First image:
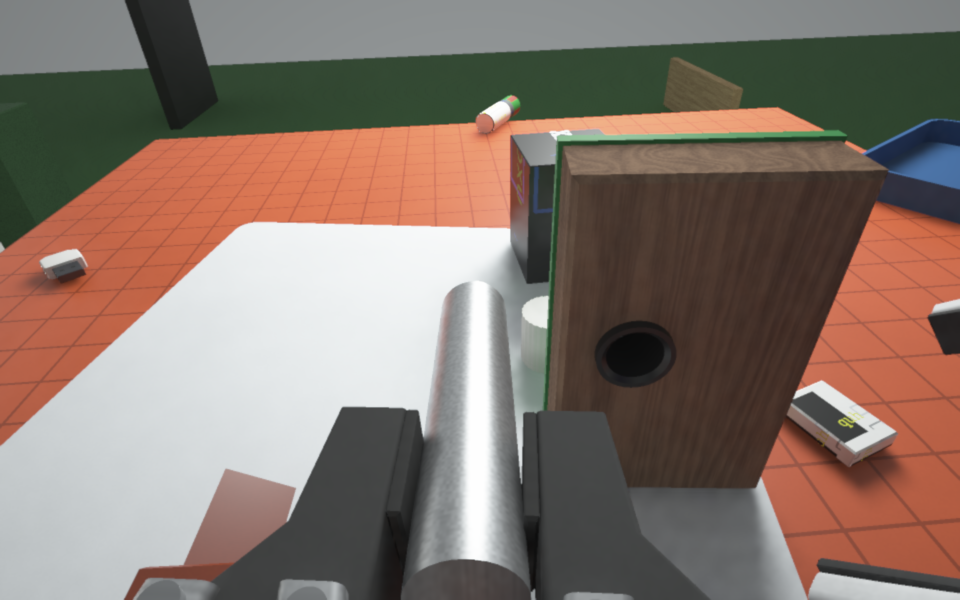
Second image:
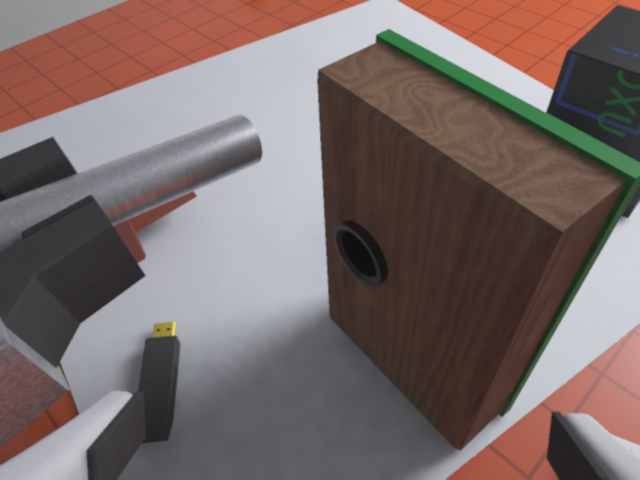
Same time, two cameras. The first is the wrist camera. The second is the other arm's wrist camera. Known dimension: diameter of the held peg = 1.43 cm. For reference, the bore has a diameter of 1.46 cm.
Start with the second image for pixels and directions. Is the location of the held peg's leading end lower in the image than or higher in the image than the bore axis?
Higher
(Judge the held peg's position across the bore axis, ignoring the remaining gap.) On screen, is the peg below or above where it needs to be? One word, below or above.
above
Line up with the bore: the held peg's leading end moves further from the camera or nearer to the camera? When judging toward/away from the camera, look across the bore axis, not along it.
Nearer
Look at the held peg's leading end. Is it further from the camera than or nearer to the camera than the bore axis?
Further
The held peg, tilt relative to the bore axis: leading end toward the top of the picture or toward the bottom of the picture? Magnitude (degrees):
Down, 3.1°
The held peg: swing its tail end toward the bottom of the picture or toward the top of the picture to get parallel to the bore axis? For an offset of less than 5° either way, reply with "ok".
ok
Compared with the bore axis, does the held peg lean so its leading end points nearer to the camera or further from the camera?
Further
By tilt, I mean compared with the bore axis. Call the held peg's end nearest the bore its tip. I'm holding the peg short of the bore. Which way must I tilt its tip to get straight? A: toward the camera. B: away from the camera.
A
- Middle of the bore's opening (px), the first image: (636, 358)
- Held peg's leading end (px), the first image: (473, 310)
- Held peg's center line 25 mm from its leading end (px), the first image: (472, 375)
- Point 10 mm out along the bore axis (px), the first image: (644, 386)
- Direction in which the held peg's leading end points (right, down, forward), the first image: [0.00, -0.45, 0.89]
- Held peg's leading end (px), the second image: (247, 139)
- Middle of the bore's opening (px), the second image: (355, 256)
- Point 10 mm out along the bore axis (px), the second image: (327, 275)
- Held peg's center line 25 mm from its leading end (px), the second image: (166, 171)
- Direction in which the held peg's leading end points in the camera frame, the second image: [0.76, -0.42, 0.50]
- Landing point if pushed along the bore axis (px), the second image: (265, 130)
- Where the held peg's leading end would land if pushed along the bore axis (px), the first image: (474, 295)
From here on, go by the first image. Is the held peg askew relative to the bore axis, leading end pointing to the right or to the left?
Left
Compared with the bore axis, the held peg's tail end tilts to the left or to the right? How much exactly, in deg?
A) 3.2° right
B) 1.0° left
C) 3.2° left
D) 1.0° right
A
